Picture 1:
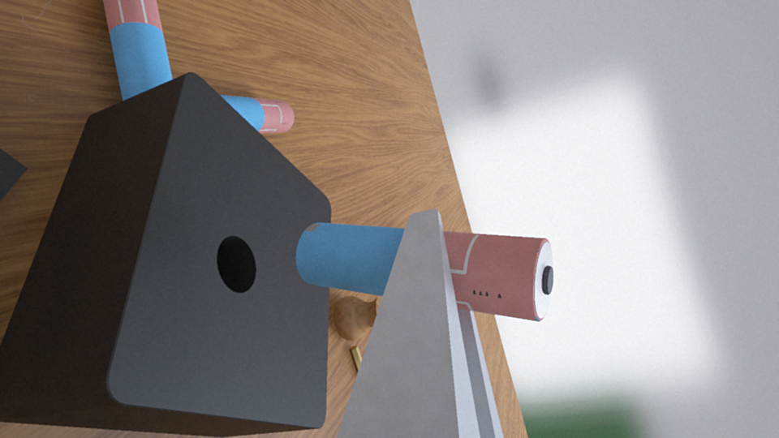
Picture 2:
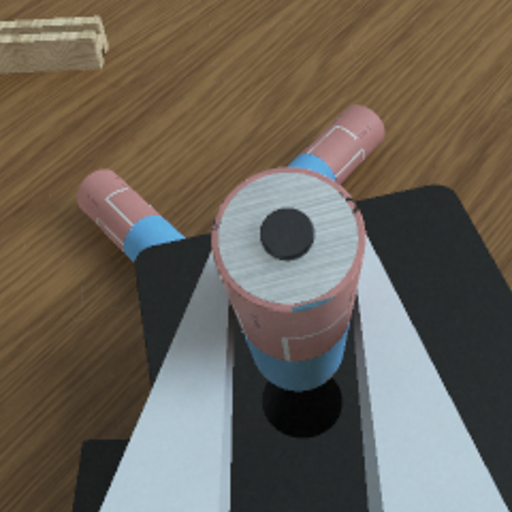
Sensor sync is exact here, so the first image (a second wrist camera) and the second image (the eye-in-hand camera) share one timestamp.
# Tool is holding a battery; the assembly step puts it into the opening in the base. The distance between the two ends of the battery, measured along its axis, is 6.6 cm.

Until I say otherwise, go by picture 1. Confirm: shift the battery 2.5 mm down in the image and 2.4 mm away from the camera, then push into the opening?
Not yet. That move goes the wrong way. Tilt the battery's tail end 15.0° up in the image and 13.8° away from the camera, pivoting on its tip. Move the battery 2.5 mm up in the image and 2.4 mm away from the camera. Then push it straight in.
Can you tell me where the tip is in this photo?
(316, 253)
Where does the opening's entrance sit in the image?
(237, 264)
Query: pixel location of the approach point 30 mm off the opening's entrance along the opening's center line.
(318, 244)
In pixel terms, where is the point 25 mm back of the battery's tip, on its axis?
(388, 261)
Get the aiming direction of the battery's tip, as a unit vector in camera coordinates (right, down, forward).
[-0.85, -0.05, 0.53]
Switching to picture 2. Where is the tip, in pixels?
(297, 344)
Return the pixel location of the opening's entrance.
(301, 400)
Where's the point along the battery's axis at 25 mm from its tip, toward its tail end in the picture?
(294, 315)
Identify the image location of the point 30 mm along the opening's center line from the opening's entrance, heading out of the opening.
(297, 330)
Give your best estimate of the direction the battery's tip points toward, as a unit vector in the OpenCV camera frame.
[0.12, 0.36, 0.92]
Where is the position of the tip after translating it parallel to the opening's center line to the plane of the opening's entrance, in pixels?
(302, 414)
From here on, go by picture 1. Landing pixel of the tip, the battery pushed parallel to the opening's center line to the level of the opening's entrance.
(234, 273)
